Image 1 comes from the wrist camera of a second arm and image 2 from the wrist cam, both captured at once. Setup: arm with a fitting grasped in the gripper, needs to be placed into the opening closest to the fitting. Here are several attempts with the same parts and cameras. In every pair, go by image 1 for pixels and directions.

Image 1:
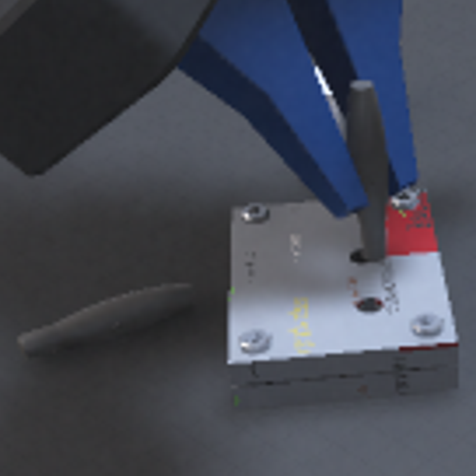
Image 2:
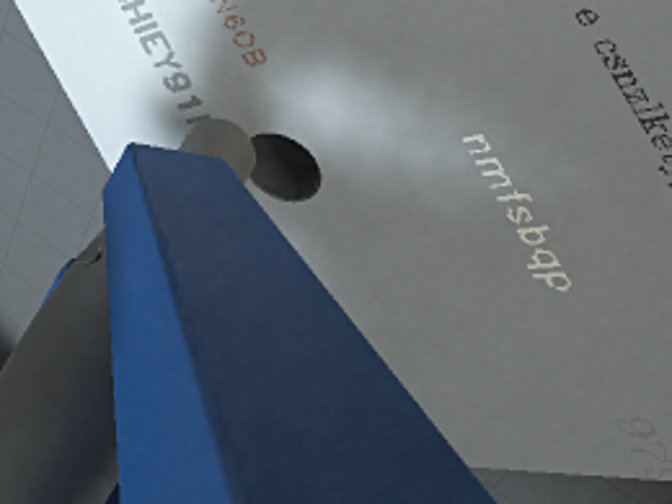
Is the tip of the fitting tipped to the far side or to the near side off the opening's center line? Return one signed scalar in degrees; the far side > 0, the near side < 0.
0
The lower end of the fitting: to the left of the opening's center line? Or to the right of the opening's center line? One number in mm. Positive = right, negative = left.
2.5
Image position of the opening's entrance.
(363, 256)
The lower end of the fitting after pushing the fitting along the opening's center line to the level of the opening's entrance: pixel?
(375, 264)

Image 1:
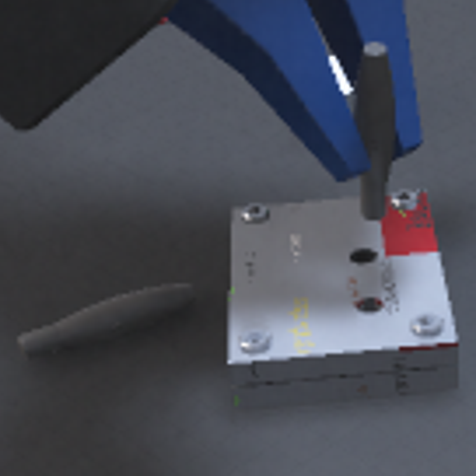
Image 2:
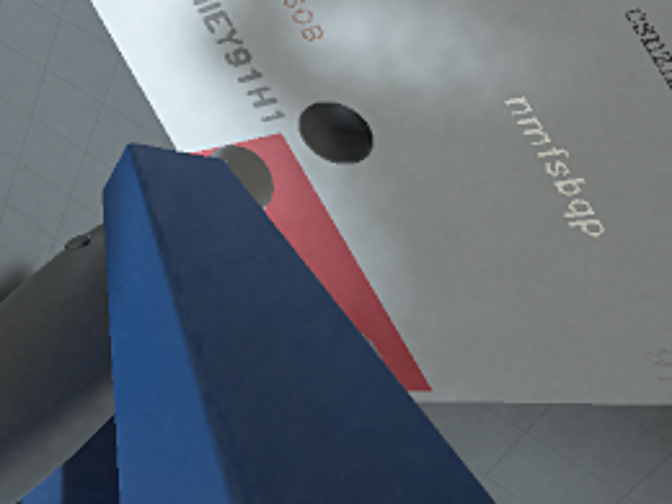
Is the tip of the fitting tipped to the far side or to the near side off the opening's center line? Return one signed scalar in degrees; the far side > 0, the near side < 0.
10
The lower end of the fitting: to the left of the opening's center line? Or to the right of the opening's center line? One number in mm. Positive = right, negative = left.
2.9
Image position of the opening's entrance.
(363, 256)
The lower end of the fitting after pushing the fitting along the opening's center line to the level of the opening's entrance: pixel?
(377, 264)
